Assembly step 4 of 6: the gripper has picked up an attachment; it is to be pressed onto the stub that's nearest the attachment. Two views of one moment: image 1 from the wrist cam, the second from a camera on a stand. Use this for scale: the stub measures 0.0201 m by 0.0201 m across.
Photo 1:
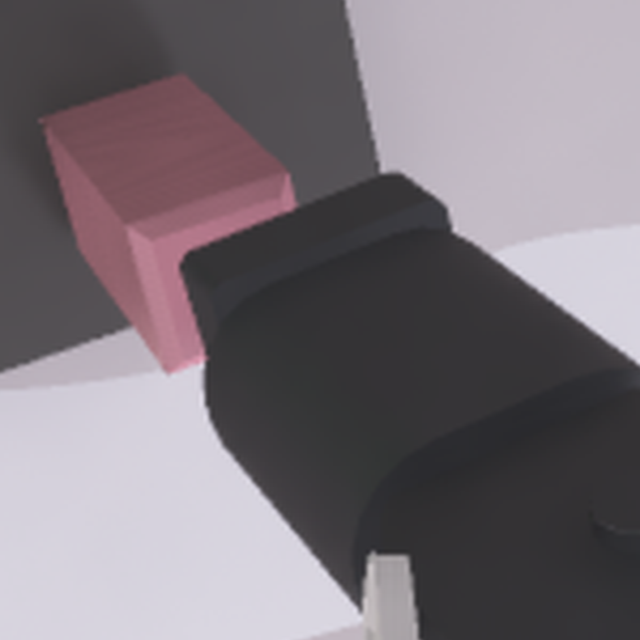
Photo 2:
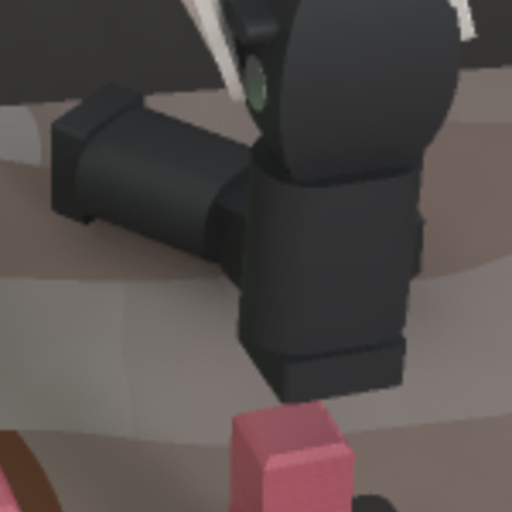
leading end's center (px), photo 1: [320, 317]
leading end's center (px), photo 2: [319, 360]
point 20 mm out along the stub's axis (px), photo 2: [296, 348]
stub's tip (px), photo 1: [232, 279]

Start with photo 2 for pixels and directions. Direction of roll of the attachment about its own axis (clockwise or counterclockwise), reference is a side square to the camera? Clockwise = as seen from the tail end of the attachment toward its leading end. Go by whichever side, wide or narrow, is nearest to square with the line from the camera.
counterclockwise

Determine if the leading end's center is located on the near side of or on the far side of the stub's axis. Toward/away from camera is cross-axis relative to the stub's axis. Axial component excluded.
far side

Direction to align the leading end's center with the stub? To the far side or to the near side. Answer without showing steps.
near side
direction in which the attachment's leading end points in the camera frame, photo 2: [-0.10, 0.78, 0.62]
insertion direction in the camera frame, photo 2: [-0.06, 0.77, 0.63]
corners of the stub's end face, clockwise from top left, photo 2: [244, 412], [315, 399], [342, 442], [269, 456]
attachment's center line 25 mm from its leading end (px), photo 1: [415, 406]
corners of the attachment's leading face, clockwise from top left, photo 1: [174, 254], [403, 164], [452, 373], [239, 465]
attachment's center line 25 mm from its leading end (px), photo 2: [328, 257]

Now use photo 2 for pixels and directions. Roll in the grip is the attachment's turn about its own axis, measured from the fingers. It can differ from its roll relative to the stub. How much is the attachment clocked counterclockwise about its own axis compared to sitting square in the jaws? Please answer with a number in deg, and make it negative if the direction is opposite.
+19
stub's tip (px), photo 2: [293, 427]

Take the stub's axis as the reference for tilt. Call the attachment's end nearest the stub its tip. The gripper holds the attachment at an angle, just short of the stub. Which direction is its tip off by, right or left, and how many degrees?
Left, 2 degrees

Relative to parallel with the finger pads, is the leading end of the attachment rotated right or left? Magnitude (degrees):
20° left
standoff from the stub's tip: 16.1 mm
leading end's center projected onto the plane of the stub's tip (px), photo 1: [273, 266]
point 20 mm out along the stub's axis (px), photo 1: [289, 345]

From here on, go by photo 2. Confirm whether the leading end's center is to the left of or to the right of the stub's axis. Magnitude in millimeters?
4.8 mm right

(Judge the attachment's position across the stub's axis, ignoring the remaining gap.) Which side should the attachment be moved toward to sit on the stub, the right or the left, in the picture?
left
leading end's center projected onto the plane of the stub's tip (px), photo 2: [316, 423]
